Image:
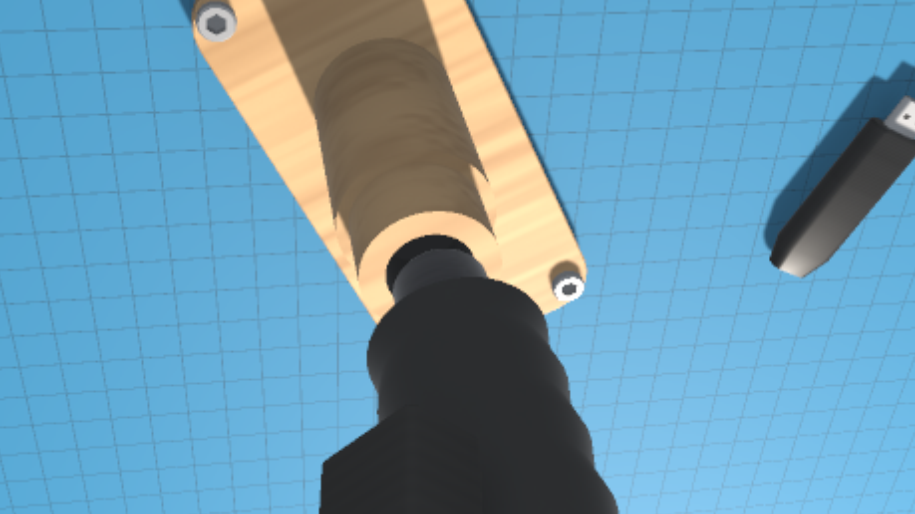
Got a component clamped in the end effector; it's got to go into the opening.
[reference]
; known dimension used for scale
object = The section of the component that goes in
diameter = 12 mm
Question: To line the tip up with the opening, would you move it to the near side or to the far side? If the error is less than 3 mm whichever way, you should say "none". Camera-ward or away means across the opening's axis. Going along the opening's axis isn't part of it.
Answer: far side
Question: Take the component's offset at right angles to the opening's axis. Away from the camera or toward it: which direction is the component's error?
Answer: Toward the camera.
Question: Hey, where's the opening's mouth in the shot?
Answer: (430, 272)
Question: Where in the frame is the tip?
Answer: (439, 286)
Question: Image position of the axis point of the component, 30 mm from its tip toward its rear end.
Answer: (488, 458)
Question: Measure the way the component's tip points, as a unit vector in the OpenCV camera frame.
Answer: [-0.16, -0.60, 0.78]
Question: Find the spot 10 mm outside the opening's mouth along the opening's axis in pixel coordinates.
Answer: (442, 313)
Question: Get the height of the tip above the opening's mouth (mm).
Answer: 24 mm
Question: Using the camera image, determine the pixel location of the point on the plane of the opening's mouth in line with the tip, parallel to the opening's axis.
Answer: (410, 183)
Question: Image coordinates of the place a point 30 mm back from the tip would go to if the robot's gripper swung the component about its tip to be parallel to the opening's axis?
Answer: (488, 458)
